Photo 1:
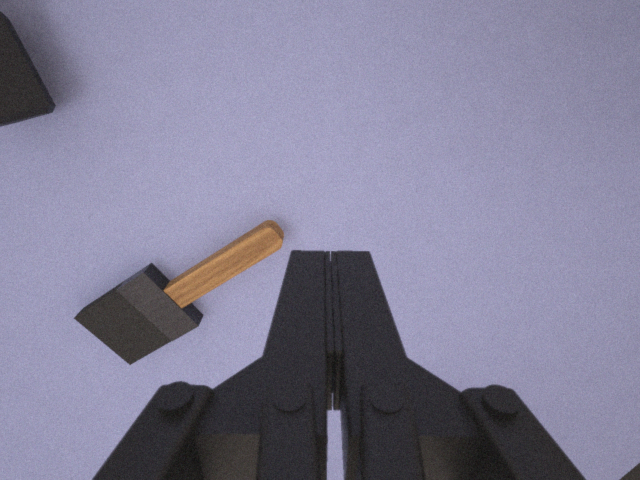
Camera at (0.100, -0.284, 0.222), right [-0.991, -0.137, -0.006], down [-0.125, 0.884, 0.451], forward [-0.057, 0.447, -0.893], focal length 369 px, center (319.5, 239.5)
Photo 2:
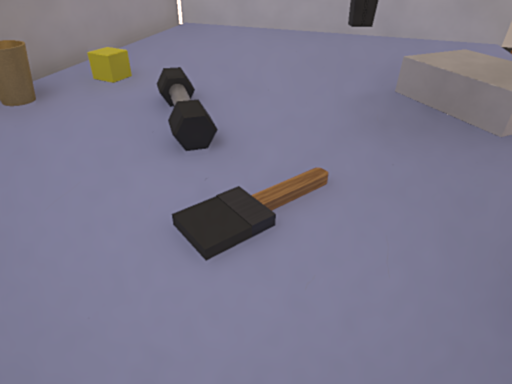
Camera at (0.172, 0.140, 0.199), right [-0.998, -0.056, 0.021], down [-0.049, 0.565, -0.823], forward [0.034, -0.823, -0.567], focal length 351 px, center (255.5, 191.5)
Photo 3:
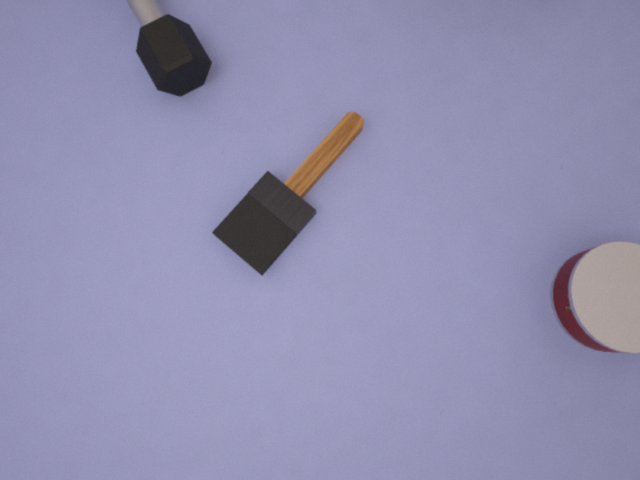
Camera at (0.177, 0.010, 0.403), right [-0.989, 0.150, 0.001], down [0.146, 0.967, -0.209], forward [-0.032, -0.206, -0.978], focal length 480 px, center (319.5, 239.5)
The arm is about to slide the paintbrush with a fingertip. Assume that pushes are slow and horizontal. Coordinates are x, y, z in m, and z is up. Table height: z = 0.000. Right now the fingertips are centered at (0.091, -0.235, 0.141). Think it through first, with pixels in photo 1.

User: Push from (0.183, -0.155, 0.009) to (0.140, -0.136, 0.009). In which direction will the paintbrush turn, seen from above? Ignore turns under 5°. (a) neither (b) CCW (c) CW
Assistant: Center of mass: (168, 299)
Path: (170, 251) to (235, 283)
Looking along the push, its line passes 0.039 m left of the center of mass.
Pushing on the left turns it clockwise.
Answer: c
